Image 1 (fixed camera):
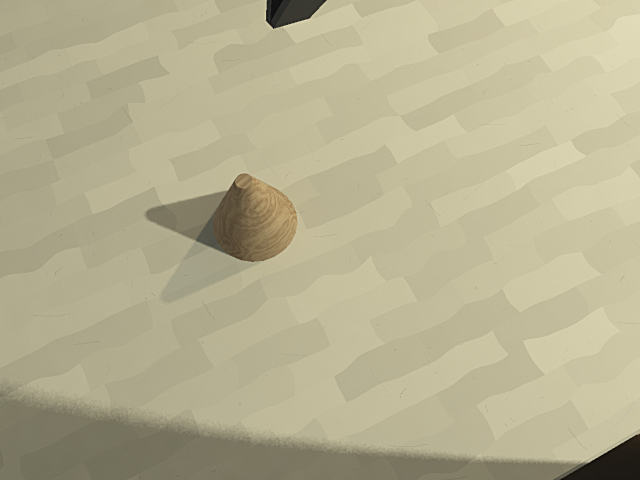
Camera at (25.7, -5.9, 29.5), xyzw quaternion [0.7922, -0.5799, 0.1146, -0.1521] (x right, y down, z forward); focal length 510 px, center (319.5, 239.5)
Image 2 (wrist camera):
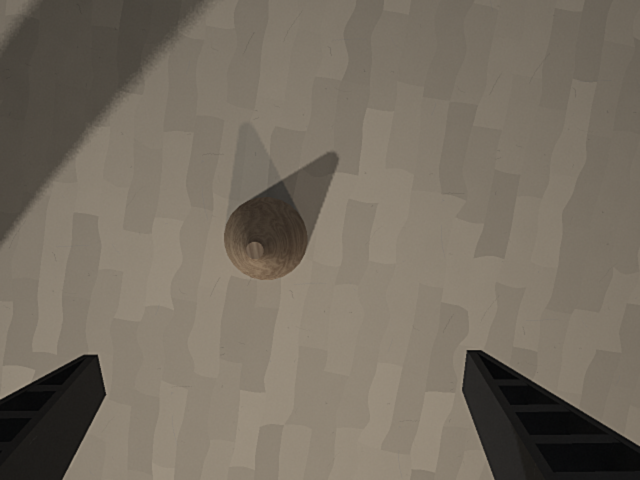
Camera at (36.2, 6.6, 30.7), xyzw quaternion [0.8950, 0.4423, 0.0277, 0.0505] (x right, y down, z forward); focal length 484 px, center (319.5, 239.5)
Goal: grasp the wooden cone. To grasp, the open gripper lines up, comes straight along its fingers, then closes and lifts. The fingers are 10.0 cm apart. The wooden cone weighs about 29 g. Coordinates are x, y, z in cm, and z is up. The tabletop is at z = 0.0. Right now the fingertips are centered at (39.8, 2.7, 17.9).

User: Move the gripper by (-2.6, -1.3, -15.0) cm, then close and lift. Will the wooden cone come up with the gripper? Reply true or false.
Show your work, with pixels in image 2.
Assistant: Open fingertips: (170, 252) and (342, 250)
Their height above the table: 2.8 cm
Way in: clear.
The fingers overlap it by 2.5 cm from their tips.
Width at the pads: 2.8 cm
Once gripped, the pads press on it about 25° from head-on.
Weight: about 29 g
Center of mass: (262, 241)
The pads can hold that.
Answer: true

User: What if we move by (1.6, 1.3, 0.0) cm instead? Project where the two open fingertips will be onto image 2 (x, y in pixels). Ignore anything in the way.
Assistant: (176, 391) and (536, 387)

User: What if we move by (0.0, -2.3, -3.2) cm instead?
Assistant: (93, 376) and (383, 373)
